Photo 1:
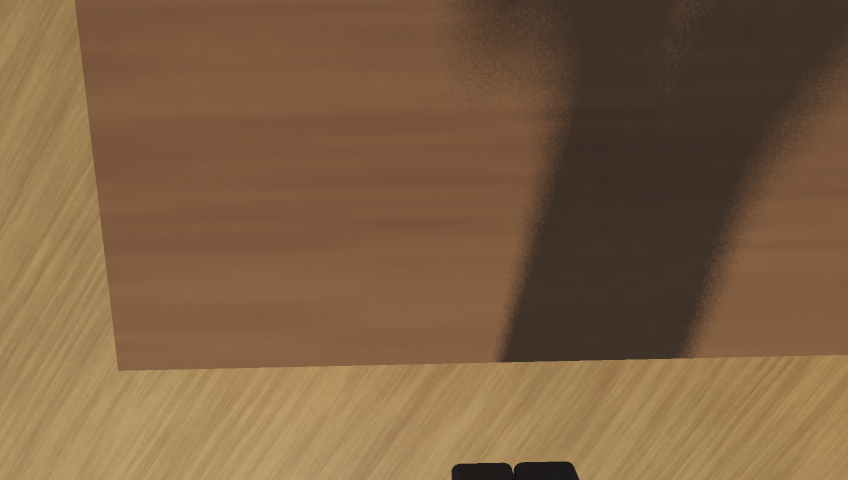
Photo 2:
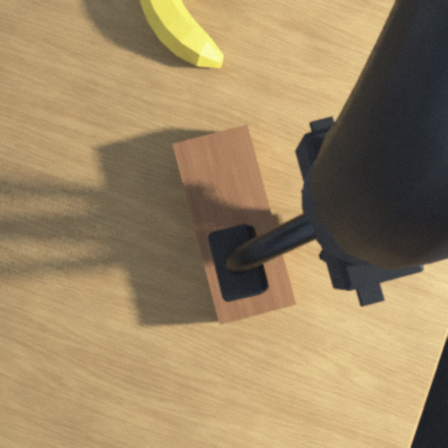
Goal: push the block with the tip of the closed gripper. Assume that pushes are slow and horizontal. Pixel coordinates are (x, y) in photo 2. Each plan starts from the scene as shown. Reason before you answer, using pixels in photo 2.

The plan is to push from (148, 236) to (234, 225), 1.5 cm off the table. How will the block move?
Center of mass: (233, 224)
Looking along the push, its line passes 0.1 cm right of the center of mass.
That leaves almost no lever to turn it.
Answer: It slides along with almost no turn.

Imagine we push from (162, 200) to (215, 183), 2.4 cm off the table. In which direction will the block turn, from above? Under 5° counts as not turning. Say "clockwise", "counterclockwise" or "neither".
Center of mass: (233, 224)
Looking along the push, its line passes 3.3 cm left of the center of mass.
Pushing on the left turns it clockwise.
Answer: clockwise

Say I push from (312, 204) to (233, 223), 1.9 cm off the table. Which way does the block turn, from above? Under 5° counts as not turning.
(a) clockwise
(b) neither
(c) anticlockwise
Center of mass: (233, 224)
The line of the push goes through the center of mass.
That leaves almost no lever to turn it.
Answer: b

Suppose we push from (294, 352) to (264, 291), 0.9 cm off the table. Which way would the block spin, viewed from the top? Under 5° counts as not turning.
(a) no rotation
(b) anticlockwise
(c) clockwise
Center of mass: (233, 224)
Looking along the push, its line passes 0.1 cm left of the center of mass.
That leaves almost no lever to turn it.
Answer: a

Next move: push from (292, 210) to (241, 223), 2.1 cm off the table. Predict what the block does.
Center of mass: (233, 224)
Looking along the push, its line passes 0.1 cm left of the center of mass.
That leaves almost no lever to turn it.
Answer: It slides along with almost no turn.
